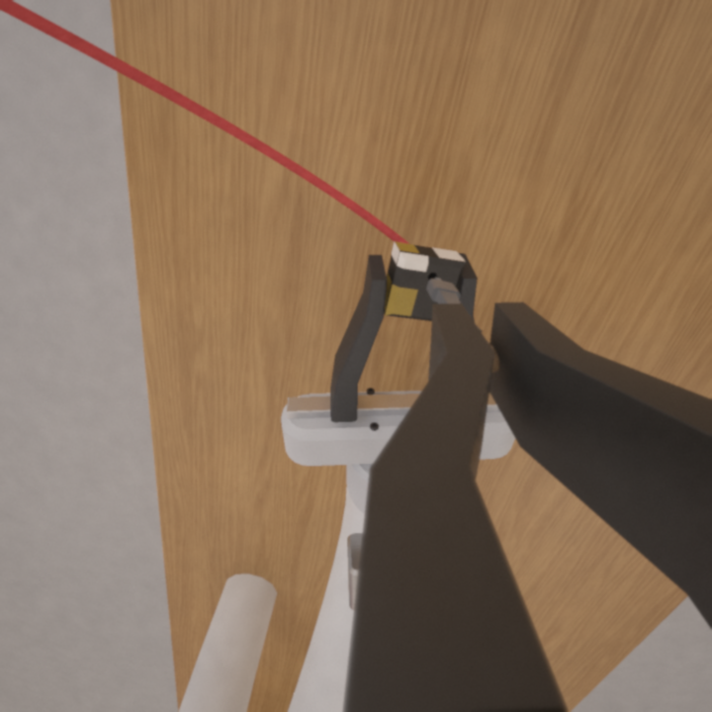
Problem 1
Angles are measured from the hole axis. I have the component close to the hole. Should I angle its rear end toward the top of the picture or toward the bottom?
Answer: Bottom

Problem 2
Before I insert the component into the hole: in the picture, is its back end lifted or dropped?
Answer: Lifted

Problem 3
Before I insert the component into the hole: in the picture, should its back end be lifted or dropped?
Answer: Dropped

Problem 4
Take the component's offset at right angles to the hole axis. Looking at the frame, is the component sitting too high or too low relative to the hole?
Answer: Too high

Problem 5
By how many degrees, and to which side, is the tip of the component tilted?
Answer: 4° to the right

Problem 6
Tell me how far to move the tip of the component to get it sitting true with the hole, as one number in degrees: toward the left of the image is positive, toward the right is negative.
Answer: 4°

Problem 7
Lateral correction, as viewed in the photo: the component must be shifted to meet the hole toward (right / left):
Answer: Right
